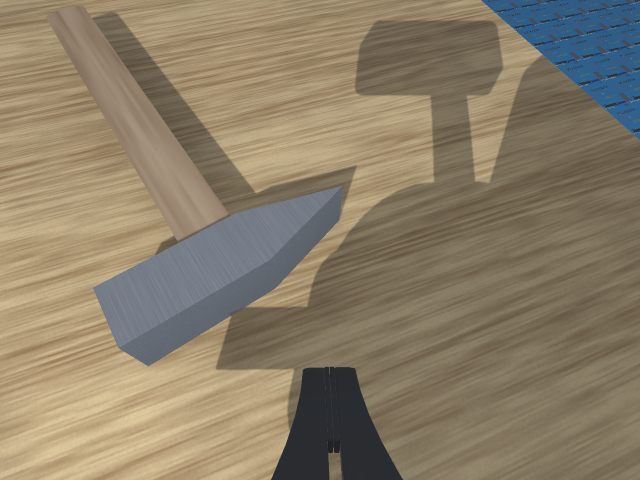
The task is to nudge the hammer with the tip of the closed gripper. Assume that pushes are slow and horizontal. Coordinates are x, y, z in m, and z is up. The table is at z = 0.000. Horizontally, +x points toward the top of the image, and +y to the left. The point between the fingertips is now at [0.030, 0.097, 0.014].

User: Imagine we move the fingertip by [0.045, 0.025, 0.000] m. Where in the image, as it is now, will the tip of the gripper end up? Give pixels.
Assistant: [253, 235]

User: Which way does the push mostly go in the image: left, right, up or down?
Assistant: up

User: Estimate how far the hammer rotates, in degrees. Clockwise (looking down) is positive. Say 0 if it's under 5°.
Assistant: -12

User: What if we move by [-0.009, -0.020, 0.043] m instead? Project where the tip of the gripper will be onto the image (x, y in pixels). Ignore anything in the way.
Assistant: [457, 370]
